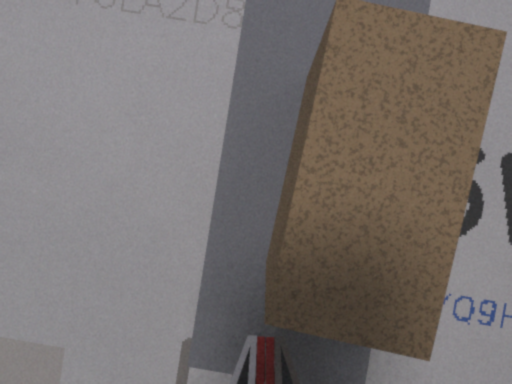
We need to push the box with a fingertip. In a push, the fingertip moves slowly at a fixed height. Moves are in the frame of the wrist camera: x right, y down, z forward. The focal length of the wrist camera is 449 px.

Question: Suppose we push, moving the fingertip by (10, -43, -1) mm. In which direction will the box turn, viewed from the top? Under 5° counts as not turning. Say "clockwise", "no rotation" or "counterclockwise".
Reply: clockwise

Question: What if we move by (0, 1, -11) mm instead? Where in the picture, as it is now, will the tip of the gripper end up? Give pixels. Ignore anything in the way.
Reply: (266, 369)

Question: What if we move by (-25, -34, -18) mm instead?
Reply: (173, 246)
